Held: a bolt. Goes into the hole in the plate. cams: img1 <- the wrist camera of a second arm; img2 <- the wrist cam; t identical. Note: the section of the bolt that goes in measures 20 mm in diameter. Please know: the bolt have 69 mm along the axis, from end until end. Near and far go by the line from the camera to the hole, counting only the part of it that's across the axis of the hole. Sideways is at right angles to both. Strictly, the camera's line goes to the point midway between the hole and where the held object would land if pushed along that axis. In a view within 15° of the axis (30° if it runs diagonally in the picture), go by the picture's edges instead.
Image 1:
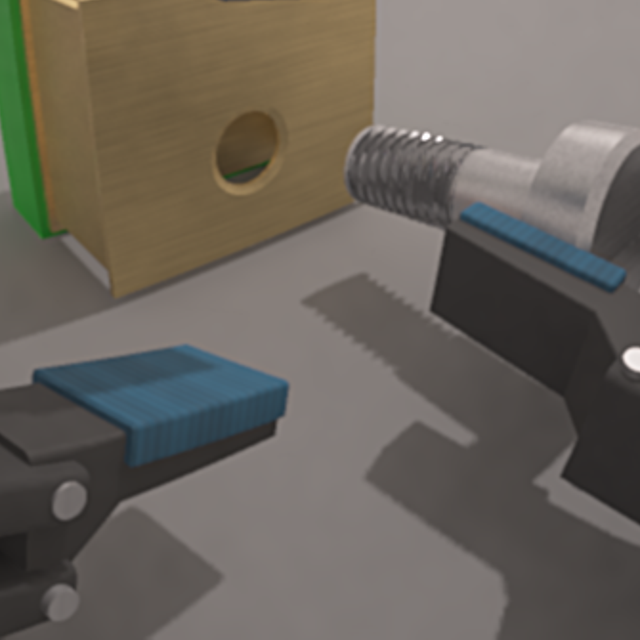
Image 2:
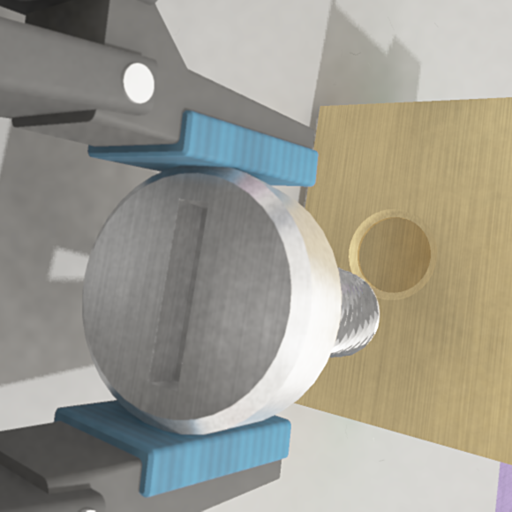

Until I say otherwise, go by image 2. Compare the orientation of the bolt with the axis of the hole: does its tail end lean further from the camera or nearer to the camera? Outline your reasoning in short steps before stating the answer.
If it were straight, the bolt would be seen about 27° from end-on
It's seen about 19° from end-on
Its tail end leans 27 - 19 = 8° nearer to the camera, so its tip points further from the camera
=> Nearer
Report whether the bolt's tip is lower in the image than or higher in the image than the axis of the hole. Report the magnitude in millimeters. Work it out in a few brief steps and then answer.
Tip at (338,312), hole at (391,253)
Gap along the axis ≈ 25.2 mm
Pushed straight in, it lands at (382,319)
Its miss has a component of 65.5 px toward the bottom of the picture
Scale that way ≈ 3.82 px/mm
Offset = 65.5 / 3.82 = 17.1 mm
=> 17.1 mm lower
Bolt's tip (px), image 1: (370,163)
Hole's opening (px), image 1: (251,150)
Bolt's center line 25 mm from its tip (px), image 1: (450,185)
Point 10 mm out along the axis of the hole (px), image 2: (375,248)
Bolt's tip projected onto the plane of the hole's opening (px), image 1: (303,132)
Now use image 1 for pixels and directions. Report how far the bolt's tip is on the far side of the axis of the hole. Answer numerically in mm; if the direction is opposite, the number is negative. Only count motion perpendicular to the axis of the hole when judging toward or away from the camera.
+14.0
